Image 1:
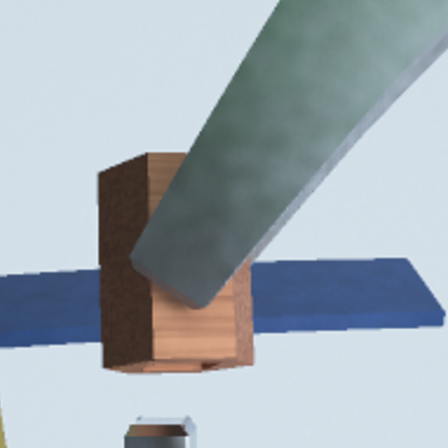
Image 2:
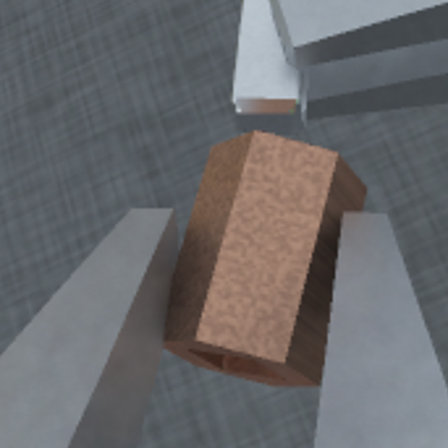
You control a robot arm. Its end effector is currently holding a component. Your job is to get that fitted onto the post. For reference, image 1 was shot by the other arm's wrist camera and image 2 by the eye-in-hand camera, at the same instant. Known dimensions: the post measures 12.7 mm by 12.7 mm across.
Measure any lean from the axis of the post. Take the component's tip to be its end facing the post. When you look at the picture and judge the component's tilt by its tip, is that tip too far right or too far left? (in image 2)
The tip is too far right.
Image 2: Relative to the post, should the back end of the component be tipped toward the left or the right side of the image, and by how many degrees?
Toward the right side, 11 degrees
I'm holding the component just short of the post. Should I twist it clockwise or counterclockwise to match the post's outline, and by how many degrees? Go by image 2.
Clockwise, 19 degrees.
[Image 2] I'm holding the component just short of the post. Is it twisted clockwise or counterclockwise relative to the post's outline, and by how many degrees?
Counterclockwise, 19 degrees.
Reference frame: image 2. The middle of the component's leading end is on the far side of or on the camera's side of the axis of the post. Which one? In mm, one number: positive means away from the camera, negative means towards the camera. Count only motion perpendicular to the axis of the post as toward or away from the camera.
-5.1
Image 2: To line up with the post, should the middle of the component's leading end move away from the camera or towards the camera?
Away
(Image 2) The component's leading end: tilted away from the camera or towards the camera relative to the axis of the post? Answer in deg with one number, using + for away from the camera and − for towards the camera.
-4
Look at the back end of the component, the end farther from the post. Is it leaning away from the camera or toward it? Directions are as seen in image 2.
Away
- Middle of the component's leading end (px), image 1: (180, 366)
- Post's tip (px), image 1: (160, 420)
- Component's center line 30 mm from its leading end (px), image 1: (174, 208)
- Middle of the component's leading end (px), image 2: (290, 166)
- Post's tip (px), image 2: (267, 124)
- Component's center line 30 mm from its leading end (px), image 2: (246, 325)
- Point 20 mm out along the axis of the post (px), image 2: (259, 222)
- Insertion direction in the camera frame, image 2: [0.02, -0.92, 0.40]
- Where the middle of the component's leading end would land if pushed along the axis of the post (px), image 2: (293, 113)
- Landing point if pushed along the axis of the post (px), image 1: (181, 424)
